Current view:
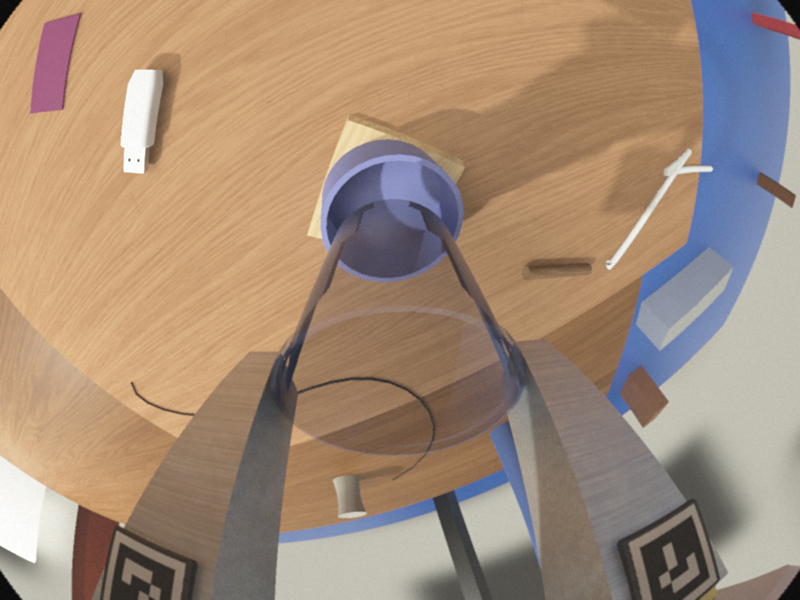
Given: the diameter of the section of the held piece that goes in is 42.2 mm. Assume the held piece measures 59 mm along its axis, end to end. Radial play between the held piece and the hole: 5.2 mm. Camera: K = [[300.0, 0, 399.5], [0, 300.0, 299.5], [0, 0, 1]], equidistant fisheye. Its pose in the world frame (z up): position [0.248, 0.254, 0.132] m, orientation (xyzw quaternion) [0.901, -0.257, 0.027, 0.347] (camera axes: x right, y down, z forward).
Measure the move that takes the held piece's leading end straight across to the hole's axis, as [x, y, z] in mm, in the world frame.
[4.3, 0.5, 0.3]
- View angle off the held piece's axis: 29 degrees
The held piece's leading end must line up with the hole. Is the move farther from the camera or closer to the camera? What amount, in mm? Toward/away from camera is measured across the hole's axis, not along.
1.4 mm closer
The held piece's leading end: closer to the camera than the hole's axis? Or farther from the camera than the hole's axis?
Farther
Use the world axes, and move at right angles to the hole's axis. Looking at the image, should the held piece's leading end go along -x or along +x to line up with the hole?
+x
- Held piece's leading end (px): (393, 257)
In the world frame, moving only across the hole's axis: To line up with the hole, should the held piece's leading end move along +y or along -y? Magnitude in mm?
0.5 mm +y
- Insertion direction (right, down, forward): [-0.19, -0.68, 0.71]
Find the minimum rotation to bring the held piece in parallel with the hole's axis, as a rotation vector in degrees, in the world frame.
[10, 5, 1]
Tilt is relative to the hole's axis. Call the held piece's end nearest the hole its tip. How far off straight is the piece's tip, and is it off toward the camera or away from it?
8°, away from the camera
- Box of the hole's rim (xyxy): [326, 160, 457, 277]
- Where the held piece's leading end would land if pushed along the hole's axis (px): (385, 231)
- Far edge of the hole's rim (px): (410, 274)
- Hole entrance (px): (394, 225)
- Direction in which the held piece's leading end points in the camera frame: [-0.04, -0.61, 0.80]
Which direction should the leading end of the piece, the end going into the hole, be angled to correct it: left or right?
left
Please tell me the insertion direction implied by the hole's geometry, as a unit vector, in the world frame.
[0.07, 0.05, -1.00]
